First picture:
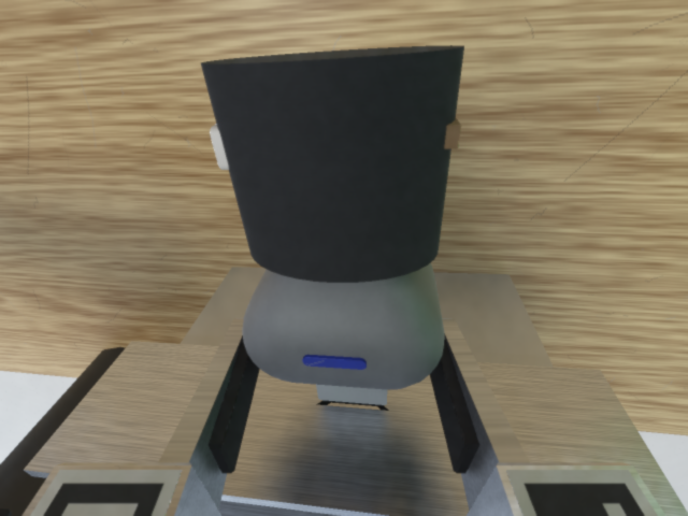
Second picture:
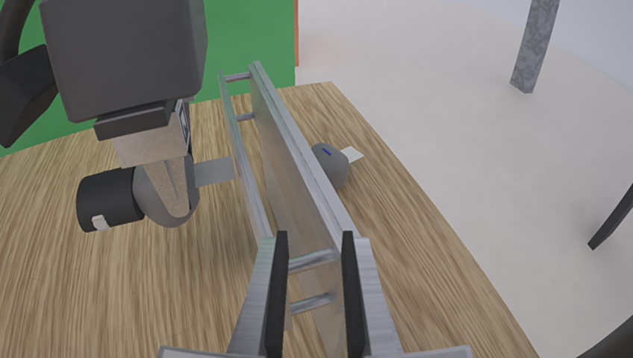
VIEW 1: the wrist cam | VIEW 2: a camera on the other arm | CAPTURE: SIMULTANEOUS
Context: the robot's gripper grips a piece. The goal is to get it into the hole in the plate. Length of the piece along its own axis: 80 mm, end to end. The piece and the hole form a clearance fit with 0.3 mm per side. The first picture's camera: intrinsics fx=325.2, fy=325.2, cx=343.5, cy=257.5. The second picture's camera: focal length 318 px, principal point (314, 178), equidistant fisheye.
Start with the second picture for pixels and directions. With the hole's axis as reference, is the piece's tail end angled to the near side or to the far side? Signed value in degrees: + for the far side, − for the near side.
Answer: 0
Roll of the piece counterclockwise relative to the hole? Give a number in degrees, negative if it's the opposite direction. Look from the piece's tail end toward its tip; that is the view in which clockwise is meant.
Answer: 0
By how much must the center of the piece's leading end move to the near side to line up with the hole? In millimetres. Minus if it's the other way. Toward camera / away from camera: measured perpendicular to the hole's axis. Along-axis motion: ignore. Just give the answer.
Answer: +0.1
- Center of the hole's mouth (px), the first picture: (352, 402)
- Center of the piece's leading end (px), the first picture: (352, 398)
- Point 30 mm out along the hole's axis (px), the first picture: (347, 326)
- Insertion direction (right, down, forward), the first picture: [0.06, 0.82, 0.57]
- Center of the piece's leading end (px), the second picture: (234, 168)
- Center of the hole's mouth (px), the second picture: (237, 167)
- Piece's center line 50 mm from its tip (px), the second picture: (138, 190)
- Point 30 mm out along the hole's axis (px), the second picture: (178, 180)
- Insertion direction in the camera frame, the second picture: [0.94, -0.22, 0.26]
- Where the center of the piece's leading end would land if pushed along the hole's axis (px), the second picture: (237, 167)
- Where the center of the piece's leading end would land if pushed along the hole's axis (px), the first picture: (352, 402)
